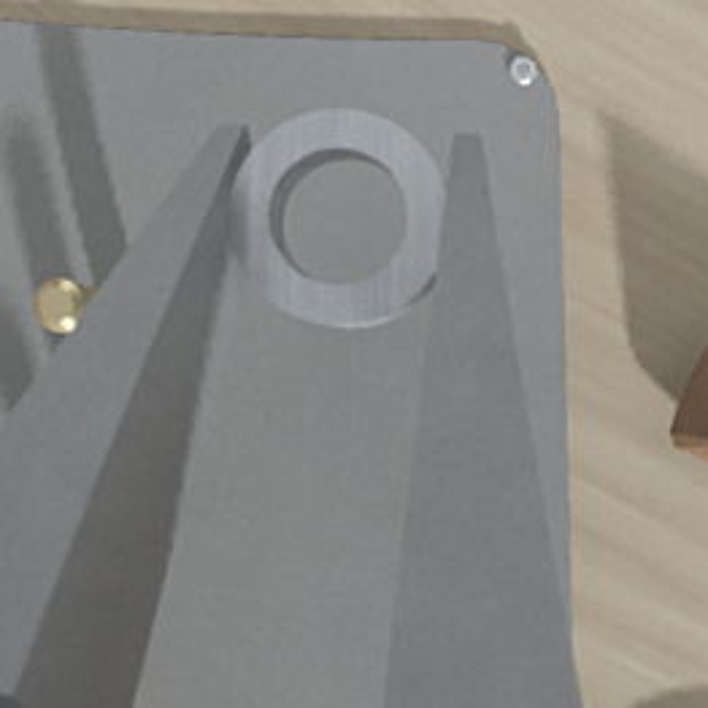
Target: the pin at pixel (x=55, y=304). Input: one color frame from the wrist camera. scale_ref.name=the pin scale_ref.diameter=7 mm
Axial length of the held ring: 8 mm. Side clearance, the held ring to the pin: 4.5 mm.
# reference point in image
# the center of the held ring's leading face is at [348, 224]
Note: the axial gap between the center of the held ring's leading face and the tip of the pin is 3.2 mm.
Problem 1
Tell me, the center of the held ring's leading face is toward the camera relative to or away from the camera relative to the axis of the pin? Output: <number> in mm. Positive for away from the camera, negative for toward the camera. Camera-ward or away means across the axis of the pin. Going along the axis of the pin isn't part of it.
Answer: -32.6

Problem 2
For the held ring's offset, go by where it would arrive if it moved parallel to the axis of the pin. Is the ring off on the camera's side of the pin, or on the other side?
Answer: the camera's side

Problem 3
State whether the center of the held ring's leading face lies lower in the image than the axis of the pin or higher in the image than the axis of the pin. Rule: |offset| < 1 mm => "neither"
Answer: higher

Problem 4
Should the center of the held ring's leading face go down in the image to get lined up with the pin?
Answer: yes

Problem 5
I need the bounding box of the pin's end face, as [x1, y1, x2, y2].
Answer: [39, 286, 72, 322]

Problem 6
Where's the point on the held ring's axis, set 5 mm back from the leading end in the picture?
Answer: [341, 218]

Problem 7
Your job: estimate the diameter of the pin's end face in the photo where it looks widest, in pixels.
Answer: 36 px

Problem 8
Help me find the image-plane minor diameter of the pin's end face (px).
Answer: 33 px

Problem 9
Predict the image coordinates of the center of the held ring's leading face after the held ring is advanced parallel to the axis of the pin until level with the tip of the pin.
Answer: [351, 227]

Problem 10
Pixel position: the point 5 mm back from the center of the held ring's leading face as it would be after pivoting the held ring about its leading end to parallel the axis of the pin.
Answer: [342, 218]

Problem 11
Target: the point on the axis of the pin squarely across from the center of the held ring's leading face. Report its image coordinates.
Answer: [46, 302]

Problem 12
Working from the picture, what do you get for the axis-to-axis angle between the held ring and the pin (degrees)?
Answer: 2°
